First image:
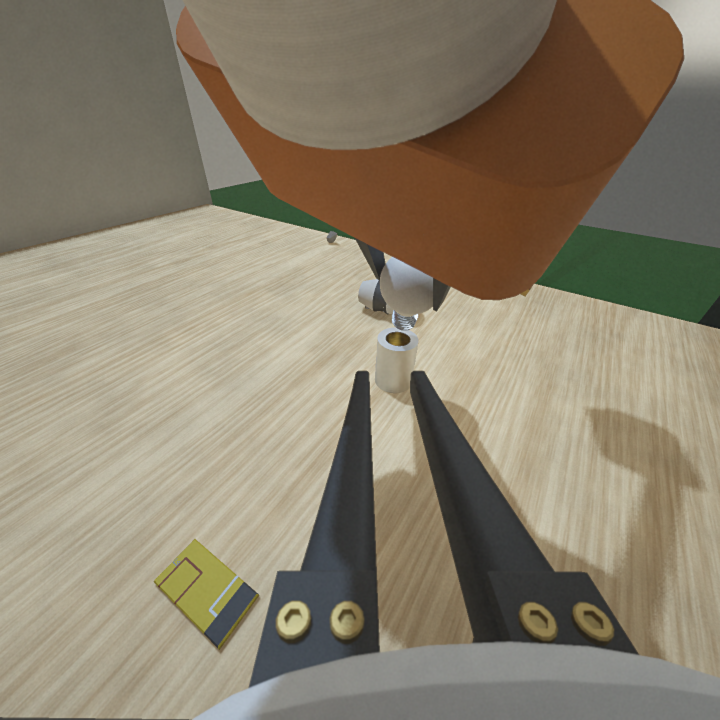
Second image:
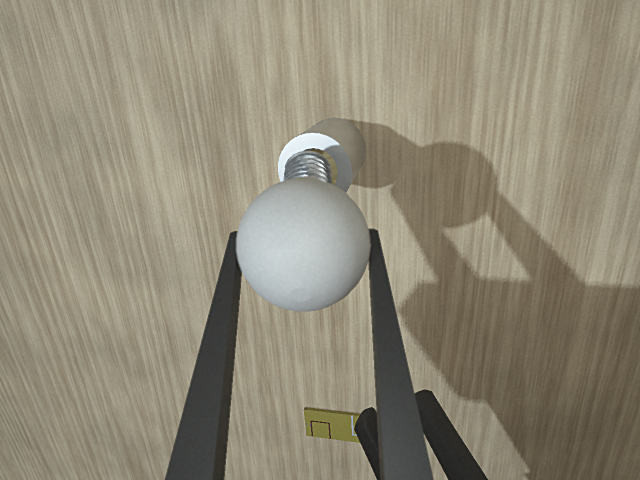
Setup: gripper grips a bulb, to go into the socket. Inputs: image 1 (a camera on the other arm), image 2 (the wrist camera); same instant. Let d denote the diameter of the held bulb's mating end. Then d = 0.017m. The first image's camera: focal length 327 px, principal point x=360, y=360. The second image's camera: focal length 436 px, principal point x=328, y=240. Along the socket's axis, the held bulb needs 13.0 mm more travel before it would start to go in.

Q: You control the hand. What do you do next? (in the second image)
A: Swing the bulb's back end 12° to the left and 18° toward the top of the picture, pivoting on its leading end. Shift the bulb 1 mm to the left and 4 mm toward the bottom of the picture. Then slide it straight in.
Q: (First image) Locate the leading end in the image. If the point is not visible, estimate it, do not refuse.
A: x=403, y=321
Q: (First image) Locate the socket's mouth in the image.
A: x=398, y=338
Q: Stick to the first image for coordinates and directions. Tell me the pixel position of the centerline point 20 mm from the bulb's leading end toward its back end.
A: x=407, y=303
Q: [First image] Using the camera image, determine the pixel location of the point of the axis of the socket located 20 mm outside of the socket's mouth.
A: x=400, y=314
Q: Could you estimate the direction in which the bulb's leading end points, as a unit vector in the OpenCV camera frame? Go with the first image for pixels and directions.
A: [0.00, 0.49, 0.87]
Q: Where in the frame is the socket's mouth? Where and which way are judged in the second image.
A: x=314, y=171
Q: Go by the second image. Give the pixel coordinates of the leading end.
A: x=308, y=170
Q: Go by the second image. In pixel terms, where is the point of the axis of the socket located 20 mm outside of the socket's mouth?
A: x=300, y=186
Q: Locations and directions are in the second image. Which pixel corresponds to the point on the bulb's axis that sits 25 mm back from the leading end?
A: x=305, y=214
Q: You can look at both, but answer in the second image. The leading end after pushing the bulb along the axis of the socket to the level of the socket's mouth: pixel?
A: x=316, y=161
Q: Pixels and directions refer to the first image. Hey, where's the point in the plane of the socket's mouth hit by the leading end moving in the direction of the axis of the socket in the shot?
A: x=401, y=336
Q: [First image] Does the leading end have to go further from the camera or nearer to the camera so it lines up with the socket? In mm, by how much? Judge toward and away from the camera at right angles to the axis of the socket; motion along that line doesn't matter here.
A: Nearer, 3 mm
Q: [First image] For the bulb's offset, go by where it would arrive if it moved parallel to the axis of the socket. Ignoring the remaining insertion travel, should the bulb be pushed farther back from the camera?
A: No.
